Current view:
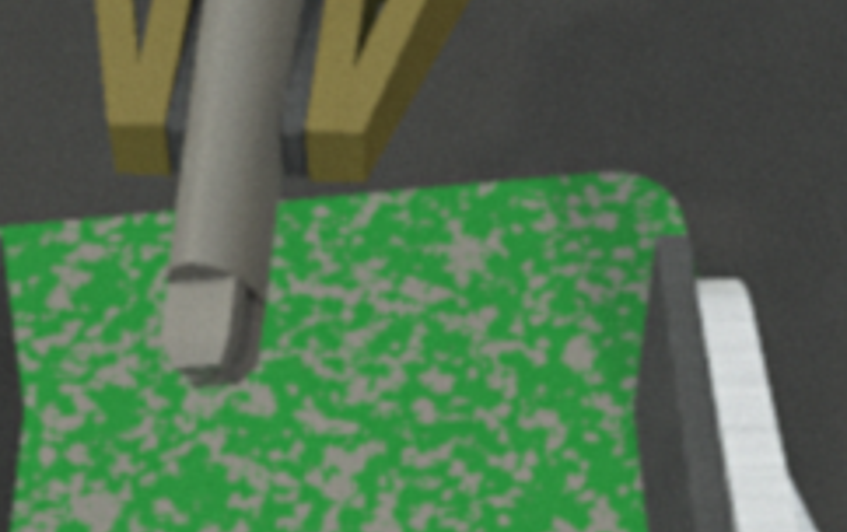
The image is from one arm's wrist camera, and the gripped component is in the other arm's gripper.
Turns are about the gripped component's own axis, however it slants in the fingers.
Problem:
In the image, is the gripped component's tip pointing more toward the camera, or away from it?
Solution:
toward
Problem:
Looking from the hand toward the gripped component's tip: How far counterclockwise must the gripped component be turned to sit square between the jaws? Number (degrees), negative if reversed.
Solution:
17
